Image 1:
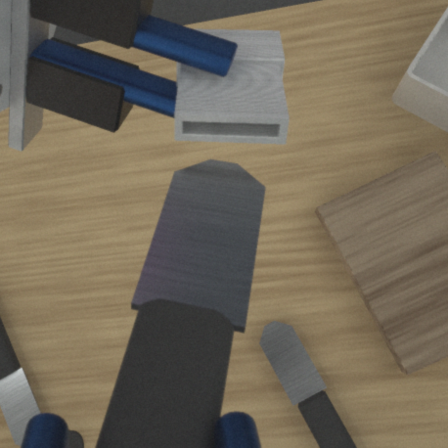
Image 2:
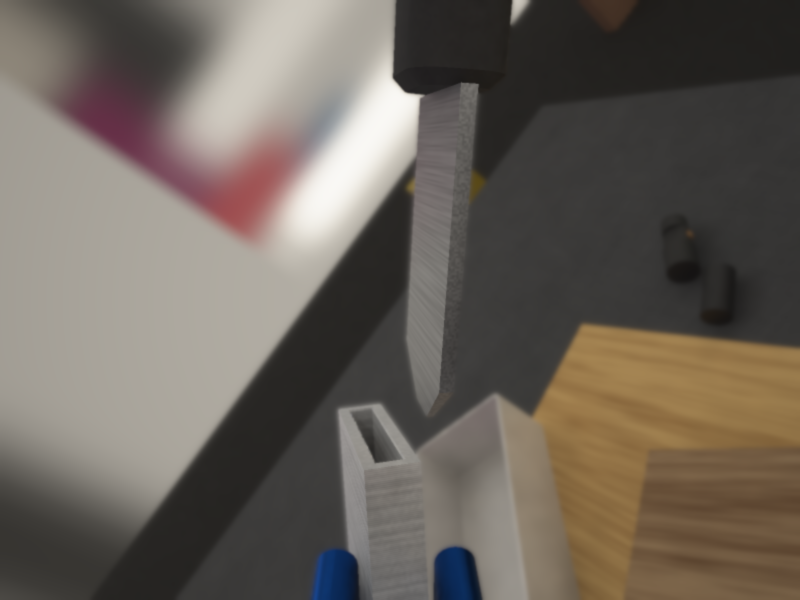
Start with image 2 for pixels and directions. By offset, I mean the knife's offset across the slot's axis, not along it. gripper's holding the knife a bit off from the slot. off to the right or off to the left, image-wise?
to the right
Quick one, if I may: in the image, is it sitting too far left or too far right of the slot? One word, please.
right
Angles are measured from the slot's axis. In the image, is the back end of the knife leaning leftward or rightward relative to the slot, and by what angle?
Rightward, 6°
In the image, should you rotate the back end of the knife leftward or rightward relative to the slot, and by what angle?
Leftward, 6°
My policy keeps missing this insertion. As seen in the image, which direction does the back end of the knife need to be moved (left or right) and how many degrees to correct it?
Left, 6 degrees
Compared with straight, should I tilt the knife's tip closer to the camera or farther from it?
Closer to the camera.
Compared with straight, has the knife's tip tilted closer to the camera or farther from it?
Farther from the camera.
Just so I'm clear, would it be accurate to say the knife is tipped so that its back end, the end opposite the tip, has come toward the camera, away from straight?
Yes
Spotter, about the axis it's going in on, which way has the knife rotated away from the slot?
Clockwise
